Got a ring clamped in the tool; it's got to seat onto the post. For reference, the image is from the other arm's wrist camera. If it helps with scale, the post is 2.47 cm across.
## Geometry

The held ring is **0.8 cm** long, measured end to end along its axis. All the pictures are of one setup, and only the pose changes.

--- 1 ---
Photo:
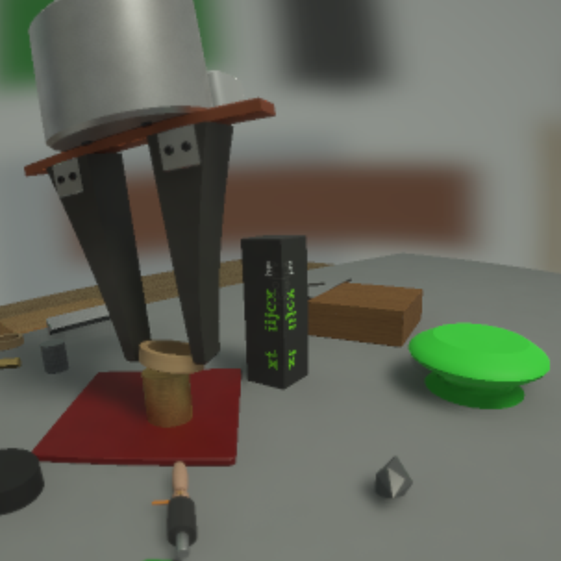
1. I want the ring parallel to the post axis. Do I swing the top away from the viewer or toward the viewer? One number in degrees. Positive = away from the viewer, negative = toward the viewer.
-2.6

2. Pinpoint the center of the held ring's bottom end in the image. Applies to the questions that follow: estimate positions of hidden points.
[171, 363]

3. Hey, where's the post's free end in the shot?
[165, 370]

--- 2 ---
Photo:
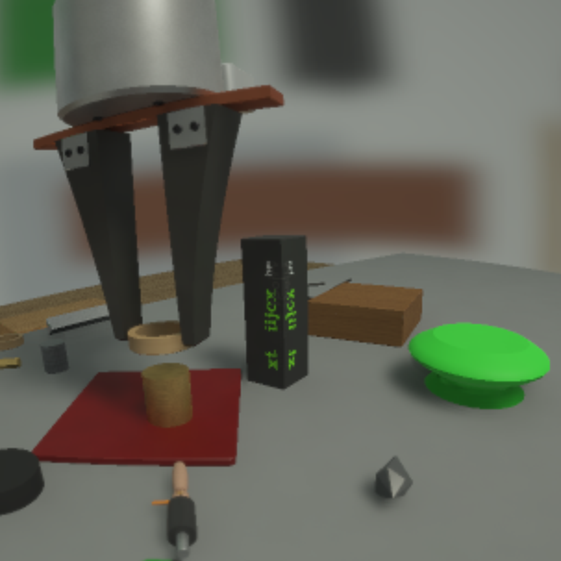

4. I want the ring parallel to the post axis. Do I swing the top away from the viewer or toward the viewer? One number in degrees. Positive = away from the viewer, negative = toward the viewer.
0.0

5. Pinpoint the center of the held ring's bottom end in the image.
[162, 344]

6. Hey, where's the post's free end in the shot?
[165, 370]

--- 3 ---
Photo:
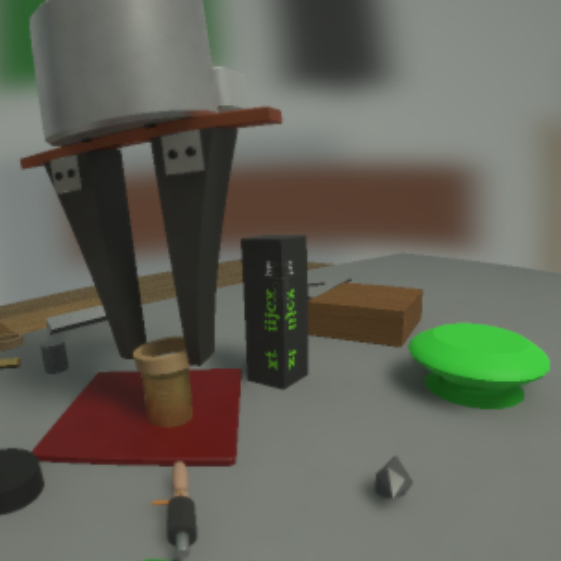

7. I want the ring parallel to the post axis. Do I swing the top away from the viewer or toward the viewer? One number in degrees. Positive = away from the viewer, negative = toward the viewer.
0.8

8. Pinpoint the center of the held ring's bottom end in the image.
[168, 361]

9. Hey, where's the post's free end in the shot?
[165, 370]

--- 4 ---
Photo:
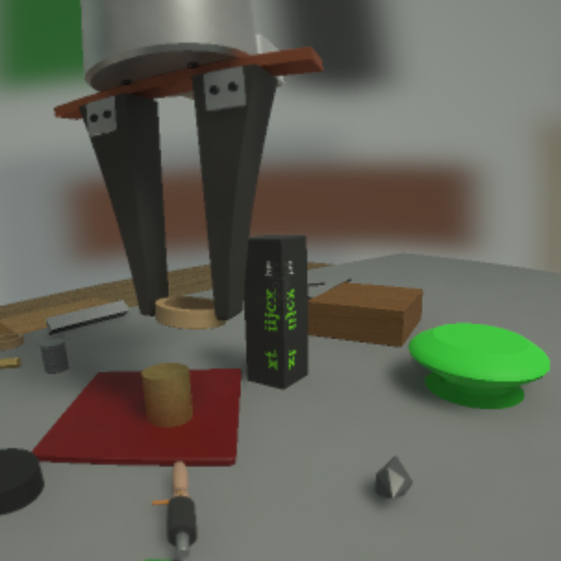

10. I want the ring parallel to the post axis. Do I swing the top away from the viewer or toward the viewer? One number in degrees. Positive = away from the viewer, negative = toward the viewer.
0.6

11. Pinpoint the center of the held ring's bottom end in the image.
[190, 320]

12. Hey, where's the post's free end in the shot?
[165, 370]

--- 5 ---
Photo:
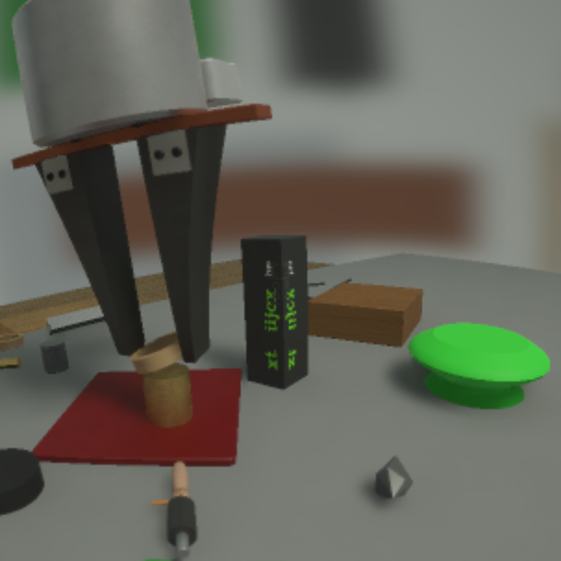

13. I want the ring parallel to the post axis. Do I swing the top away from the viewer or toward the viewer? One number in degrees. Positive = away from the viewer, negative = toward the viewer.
-3.6

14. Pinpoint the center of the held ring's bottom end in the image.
[166, 357]

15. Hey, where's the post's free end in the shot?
[165, 370]
